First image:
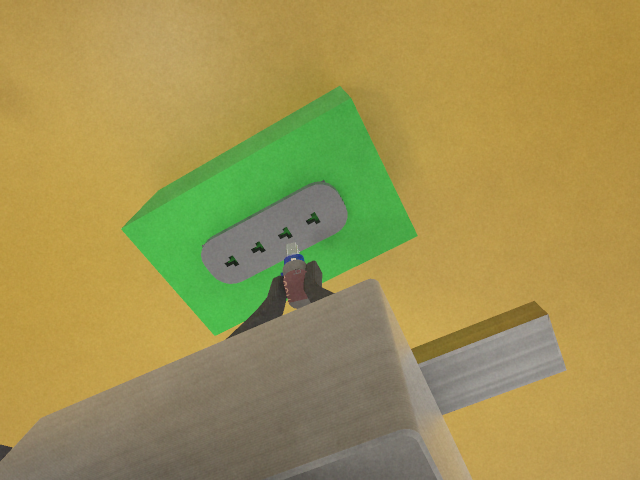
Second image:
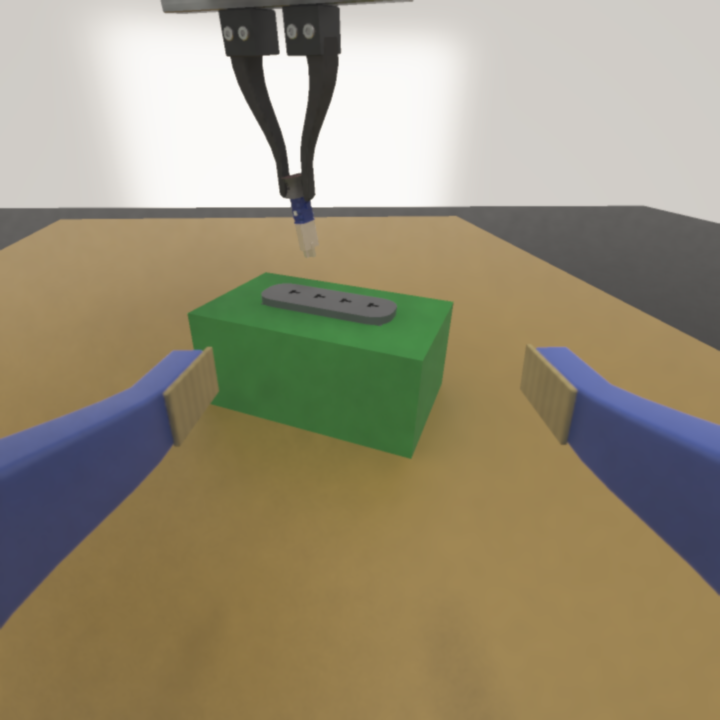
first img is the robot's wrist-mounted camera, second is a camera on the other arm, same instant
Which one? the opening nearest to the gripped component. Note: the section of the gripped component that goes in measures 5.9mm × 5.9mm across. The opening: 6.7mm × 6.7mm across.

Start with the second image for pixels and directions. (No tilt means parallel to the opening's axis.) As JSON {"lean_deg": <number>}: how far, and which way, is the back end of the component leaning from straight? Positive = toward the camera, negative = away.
{"lean_deg": 1.7}

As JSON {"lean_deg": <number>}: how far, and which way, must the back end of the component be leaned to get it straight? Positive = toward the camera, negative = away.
{"lean_deg": -1.7}

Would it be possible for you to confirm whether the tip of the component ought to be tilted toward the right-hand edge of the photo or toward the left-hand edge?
It ought to be tilted toward the left-hand edge.

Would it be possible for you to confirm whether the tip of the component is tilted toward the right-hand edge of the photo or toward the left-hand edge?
It is tilted toward the right-hand edge.

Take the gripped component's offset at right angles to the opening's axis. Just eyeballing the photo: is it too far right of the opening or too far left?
It's too far left.

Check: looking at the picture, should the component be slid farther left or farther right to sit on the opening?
Farther right

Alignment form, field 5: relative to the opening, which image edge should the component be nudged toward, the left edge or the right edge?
Right edge

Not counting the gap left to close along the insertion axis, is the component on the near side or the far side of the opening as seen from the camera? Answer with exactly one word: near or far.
far
